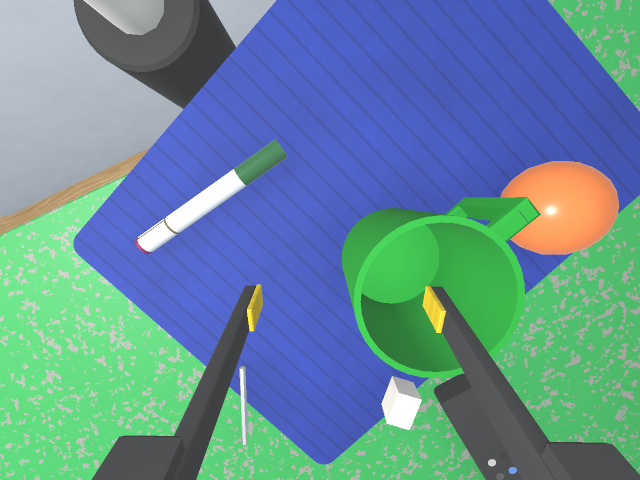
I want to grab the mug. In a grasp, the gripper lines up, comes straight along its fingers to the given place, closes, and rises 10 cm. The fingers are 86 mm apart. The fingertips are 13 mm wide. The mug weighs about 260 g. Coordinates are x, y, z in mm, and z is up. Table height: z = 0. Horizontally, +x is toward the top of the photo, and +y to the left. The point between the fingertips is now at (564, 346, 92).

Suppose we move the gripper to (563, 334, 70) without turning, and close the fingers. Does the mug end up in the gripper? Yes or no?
Yes

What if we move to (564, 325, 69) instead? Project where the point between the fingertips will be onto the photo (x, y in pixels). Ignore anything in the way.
(375, 282)

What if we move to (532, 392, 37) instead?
(275, 310)

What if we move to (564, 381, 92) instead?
(276, 295)

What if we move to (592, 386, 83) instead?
(270, 241)

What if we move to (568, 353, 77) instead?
(329, 279)

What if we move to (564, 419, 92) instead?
(207, 294)

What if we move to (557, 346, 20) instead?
(336, 272)

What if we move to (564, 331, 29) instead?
(357, 266)
